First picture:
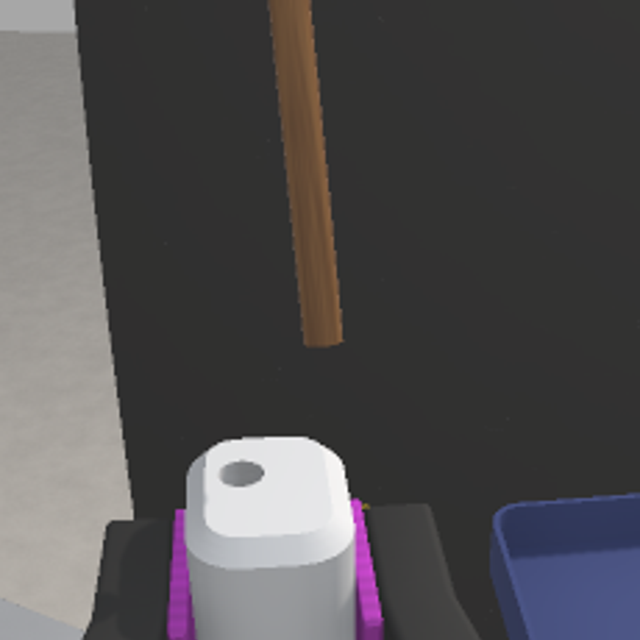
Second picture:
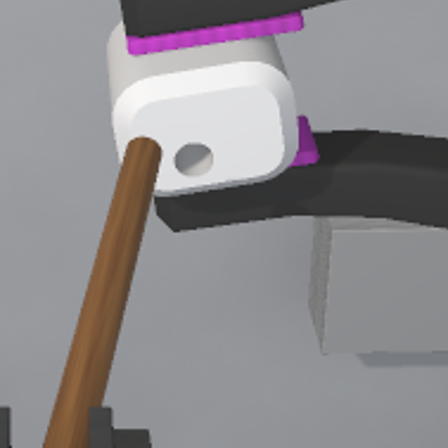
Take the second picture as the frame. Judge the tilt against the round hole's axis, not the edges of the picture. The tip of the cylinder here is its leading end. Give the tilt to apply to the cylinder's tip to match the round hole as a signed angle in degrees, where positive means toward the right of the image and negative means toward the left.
-13°
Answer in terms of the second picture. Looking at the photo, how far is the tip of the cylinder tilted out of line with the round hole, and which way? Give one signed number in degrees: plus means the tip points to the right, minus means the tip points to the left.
13°
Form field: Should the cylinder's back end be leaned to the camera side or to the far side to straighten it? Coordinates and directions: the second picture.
The back end should be leaned 3° to the camera side.
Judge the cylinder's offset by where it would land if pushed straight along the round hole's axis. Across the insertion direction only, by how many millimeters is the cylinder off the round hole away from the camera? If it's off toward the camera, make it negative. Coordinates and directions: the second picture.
-9.3 mm
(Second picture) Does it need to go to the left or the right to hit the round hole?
right
